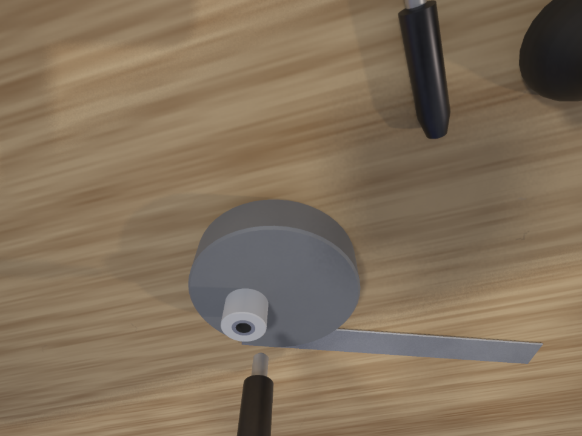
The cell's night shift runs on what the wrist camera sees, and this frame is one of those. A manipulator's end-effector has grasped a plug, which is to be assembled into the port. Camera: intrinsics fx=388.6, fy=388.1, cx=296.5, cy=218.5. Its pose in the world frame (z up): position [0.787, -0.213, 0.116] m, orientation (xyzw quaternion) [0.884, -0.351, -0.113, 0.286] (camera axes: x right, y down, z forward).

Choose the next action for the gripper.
Shift the plug 7.5 mm to the left and 2.6 mm nearer to the camera. Then slide it straight in.
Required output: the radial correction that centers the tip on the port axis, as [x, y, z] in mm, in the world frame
[-2.7, 7.5, 0.0]
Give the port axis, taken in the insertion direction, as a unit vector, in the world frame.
[0.00, 0.00, -1.00]
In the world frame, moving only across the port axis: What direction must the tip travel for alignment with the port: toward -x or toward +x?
-x
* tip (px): (261, 356)
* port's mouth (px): (243, 327)
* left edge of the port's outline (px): (235, 327)
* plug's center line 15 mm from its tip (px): (257, 395)
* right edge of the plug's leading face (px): (266, 356)
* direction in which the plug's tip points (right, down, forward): [0.00, -0.56, 0.83]
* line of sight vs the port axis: 52 deg
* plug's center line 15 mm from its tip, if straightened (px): (257, 395)
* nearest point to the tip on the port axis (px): (240, 350)
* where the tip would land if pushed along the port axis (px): (262, 333)
